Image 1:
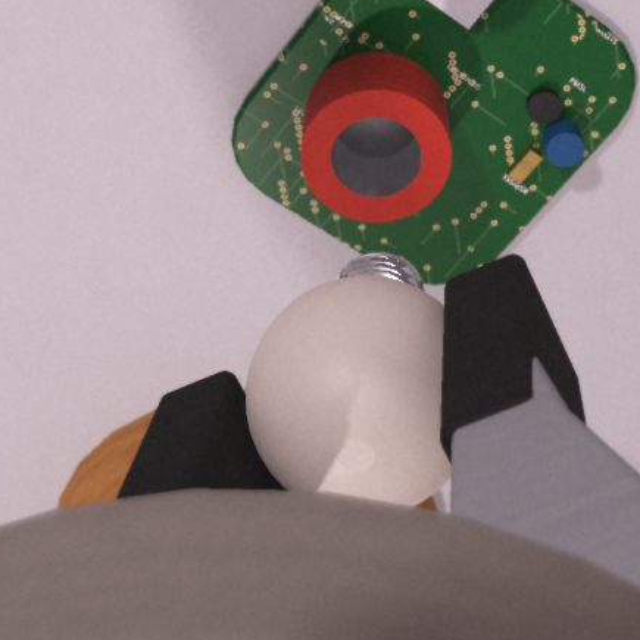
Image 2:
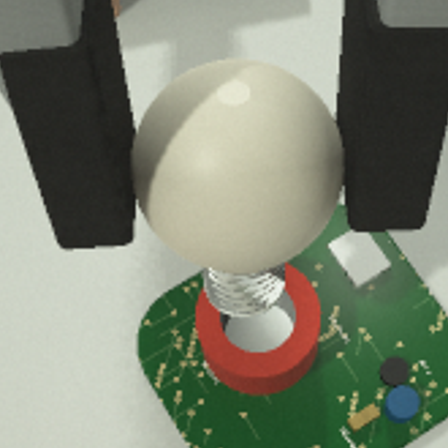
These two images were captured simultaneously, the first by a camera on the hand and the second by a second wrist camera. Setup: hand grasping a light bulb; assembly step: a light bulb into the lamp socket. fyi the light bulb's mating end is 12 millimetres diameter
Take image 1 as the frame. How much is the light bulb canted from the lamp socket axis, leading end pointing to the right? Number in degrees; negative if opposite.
3.5
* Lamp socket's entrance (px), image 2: (257, 315)
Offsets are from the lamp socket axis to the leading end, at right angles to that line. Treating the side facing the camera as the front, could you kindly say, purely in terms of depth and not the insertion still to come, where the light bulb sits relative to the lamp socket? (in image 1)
Behind it
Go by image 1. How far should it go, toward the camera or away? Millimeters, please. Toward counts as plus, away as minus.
+4.5 mm
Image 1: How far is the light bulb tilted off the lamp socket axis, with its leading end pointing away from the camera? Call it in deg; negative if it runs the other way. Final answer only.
10.7
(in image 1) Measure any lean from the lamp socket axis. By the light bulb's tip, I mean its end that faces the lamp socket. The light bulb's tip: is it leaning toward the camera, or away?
away
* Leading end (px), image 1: (379, 292)
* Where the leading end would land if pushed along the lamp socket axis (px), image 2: (251, 339)
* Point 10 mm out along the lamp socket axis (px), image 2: (256, 296)
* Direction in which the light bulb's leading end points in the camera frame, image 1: [0.00, -0.28, 0.96]
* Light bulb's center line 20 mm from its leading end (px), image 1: (369, 364)
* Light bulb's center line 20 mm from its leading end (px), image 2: (239, 200)
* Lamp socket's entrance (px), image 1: (376, 157)
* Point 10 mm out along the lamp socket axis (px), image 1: (376, 192)
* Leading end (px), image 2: (244, 284)
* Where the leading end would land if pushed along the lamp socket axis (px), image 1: (379, 184)
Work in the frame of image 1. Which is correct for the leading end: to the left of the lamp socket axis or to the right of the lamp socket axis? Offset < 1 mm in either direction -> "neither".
neither
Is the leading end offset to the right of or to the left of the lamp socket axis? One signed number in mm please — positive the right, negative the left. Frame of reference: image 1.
0.5
